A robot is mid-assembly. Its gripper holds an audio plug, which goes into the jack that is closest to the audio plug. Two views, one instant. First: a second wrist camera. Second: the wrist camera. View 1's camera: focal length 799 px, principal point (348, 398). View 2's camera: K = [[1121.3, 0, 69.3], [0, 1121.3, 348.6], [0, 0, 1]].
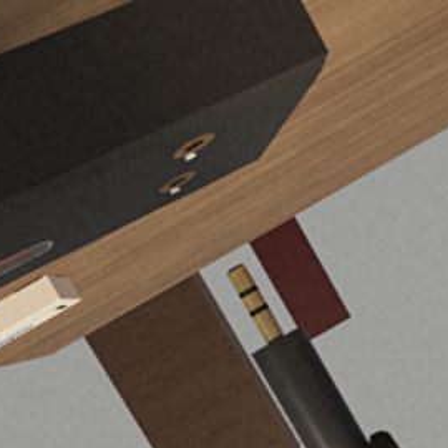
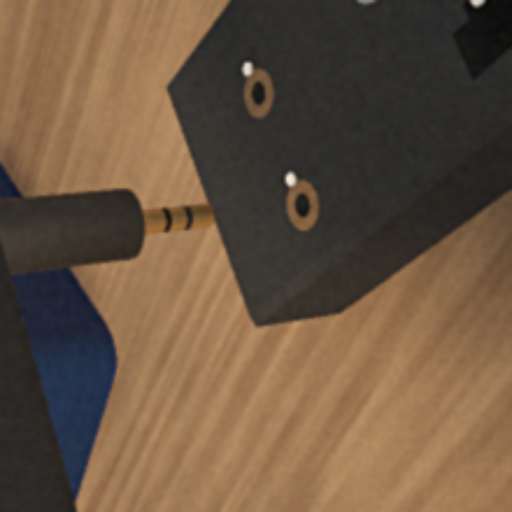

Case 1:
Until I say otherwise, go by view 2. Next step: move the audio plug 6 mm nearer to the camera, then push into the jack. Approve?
Not yet. That move goes the wrong way. Shift the audio plug 6 mm further from the camera. Then guide it straight in.
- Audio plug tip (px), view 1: (234, 267)
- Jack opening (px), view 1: (193, 145)
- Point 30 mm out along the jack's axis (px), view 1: (283, 301)
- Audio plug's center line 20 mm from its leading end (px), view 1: (294, 370)
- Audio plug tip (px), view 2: (210, 215)
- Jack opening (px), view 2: (302, 205)
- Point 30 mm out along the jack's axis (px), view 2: (138, 222)
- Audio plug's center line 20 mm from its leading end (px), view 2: (89, 228)
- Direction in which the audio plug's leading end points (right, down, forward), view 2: [0.89, -0.14, 0.43]
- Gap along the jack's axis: 21 mm
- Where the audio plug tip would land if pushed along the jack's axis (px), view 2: (326, 202)
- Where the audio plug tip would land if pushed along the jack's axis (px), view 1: (168, 153)
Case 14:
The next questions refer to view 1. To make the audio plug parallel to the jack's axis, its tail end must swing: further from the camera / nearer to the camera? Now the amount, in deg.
0.0°
